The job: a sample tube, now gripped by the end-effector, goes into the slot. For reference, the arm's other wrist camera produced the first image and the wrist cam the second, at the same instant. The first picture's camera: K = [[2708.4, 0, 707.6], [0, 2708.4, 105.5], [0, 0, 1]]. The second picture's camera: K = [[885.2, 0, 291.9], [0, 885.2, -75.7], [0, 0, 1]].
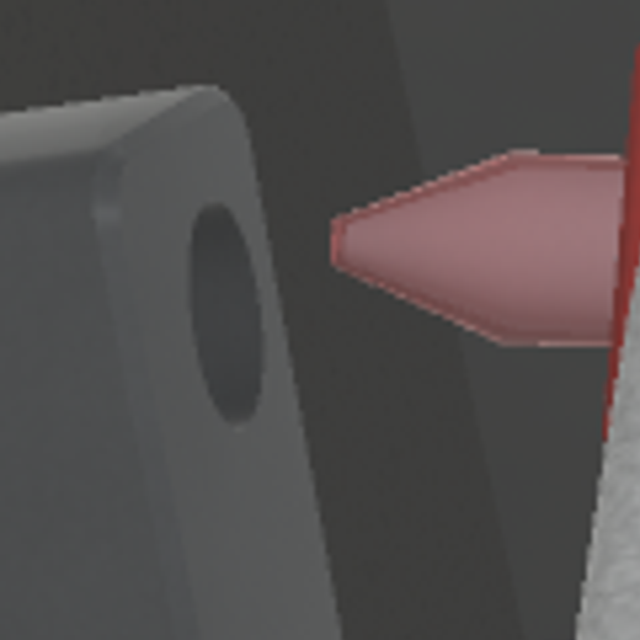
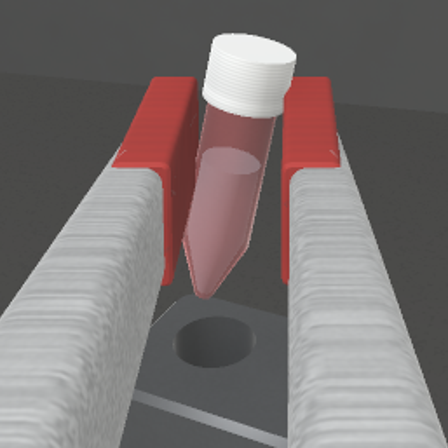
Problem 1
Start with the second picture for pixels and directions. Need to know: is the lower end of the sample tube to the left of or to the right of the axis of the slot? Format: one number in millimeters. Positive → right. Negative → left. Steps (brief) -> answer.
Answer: Tip at (203, 293), slot at (214, 341)
Gap along the axis ≈ 7.0 mm
Pushed straight in, it lands at (204, 330)
Its miss has a component of 10.3 px left
Scale that way ≈ 5.71 px/mm
Offset = 10.3 / 5.71 = 1.8 mm
So: -1.8

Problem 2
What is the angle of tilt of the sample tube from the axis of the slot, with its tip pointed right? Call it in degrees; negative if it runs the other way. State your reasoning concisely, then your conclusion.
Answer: Tip at (203, 293)
30 mm back along its center line: (236, 136)
If it were straight, that would be at (200, 132)
The difference has a component of 35.8 px right
At about 5.87 px/mm, that's 35.8 / 5.87 = 6.1 mm
Its tail end leans asin(6.1 / 30) = 12° that way, so its tip points left
So: -12

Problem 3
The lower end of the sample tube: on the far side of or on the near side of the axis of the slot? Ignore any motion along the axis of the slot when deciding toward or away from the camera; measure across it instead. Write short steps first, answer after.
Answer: The second picture: tip at (203, 293), slot at (214, 341)
The first picture: tip at (334, 242), slot at (227, 313)
Let g be the gap along the axis, d the offset away from the second picture's camera, and s the offset to the right in the second picture
s ≈ -1.8 mm
In the second picture it looks 7.6 mm out along the axis: 0.83 g + 0.56 d = 7.6
In the first picture it looks -3.5 mm across the axis (down is positive): -0.67 d + 0.74 s = -3.5
Solving: g = 7.0 mm, d = 3.2 mm
So: far side

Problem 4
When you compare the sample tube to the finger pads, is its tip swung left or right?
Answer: left
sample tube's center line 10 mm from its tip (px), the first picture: (494, 247)
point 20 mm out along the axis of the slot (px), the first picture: (541, 272)
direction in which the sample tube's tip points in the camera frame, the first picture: [-1.00, -0.03, 0.00]
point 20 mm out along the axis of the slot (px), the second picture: (212, 234)
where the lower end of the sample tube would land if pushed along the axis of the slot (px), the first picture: (226, 257)
